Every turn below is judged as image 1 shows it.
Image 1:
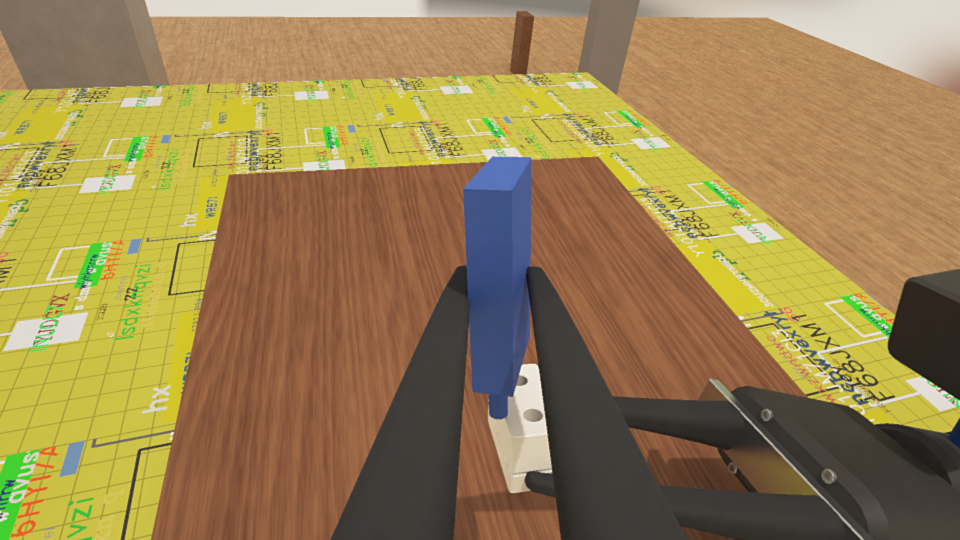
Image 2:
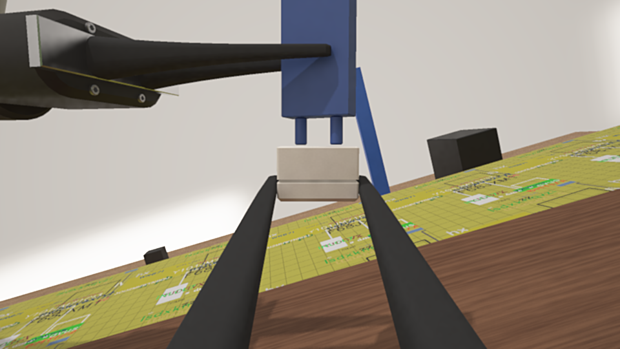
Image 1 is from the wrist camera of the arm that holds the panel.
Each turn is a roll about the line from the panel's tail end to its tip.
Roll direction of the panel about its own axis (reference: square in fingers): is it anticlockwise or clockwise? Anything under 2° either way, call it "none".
Clockwise
